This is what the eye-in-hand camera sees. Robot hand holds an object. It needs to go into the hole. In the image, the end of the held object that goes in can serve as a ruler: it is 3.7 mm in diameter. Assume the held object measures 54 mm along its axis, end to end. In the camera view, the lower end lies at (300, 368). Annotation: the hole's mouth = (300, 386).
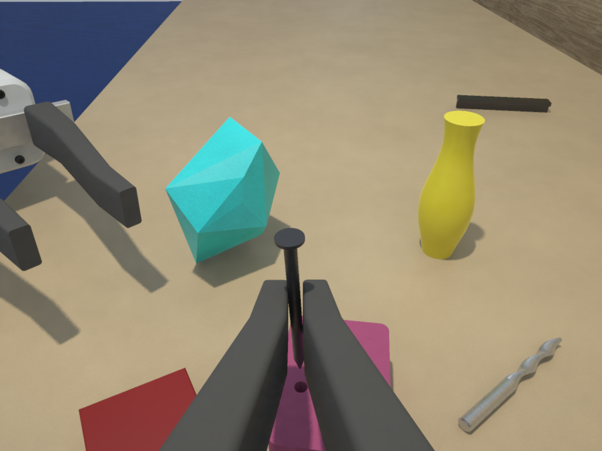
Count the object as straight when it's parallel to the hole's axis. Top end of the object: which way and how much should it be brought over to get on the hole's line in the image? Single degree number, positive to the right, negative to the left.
3°

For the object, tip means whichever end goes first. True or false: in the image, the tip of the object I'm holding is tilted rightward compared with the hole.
True

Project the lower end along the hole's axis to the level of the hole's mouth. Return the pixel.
(300, 385)

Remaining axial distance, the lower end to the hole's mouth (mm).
8.7 mm

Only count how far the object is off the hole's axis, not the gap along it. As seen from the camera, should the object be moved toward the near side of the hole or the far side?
near

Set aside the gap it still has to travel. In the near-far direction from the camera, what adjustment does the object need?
Move it nearer the camera.

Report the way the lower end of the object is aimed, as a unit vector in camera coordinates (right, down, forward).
[0.05, 0.80, 0.59]

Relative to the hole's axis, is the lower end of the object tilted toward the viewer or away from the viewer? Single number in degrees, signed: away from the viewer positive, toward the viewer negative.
1
